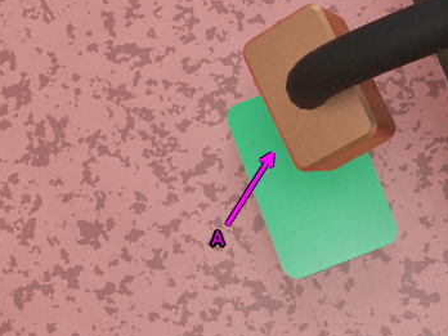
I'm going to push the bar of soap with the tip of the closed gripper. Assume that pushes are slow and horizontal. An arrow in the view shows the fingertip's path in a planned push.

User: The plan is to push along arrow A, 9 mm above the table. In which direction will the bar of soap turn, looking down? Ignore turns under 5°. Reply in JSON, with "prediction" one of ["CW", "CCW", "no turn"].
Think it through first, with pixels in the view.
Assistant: The push goes from (227, 223) to (271, 154).
In the view, it goes mostly up.
The center of mass is at (312, 177).
The push's line passes left of the center of mass.
Pushing up, left of the center of mass, turns it clockwise.
Answer: {"prediction": "CW"}
